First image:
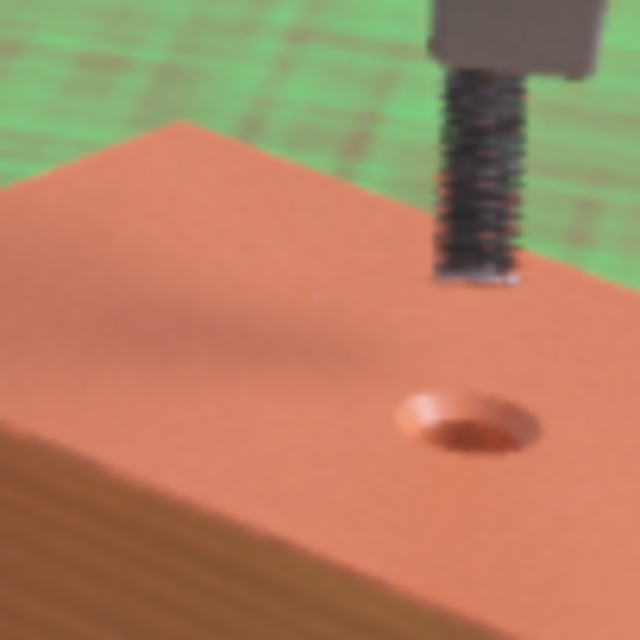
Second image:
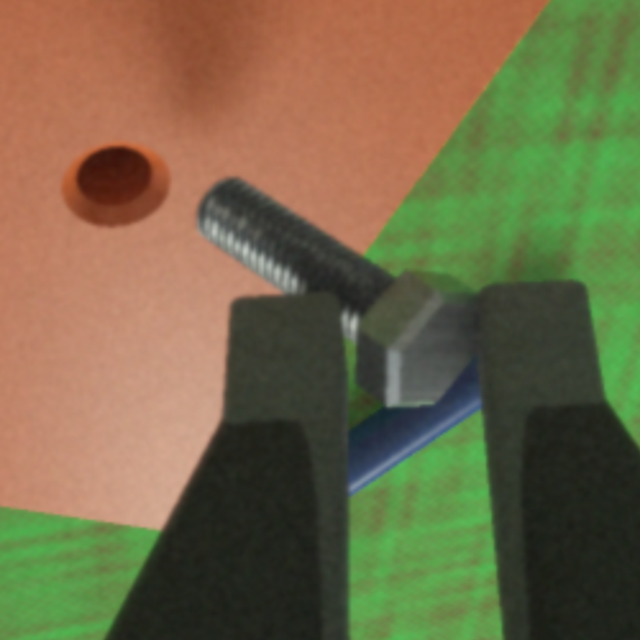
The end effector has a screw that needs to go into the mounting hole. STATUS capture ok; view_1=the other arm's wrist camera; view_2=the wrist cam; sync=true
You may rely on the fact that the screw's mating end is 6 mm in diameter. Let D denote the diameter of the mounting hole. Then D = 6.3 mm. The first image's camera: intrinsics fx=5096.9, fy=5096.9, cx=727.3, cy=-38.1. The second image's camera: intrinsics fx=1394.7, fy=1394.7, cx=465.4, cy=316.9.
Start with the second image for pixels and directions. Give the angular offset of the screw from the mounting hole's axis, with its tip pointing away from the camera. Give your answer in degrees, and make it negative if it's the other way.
0.7
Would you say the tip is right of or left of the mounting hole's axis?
Right
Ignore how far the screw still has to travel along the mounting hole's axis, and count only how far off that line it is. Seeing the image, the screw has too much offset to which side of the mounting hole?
The right
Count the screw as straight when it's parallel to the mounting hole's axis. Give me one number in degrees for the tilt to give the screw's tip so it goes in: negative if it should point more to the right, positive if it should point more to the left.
-27.3°
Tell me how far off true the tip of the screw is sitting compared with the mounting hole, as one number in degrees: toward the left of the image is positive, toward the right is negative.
27.3°
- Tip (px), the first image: [475, 284]
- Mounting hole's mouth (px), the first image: [469, 423]
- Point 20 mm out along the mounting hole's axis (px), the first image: [507, 115]
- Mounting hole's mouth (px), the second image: [117, 185]
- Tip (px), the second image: [222, 207]
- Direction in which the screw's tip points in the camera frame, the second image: [-0.72, -0.46, 0.51]
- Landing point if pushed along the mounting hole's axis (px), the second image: [208, 164]
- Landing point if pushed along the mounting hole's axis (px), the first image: [465, 370]
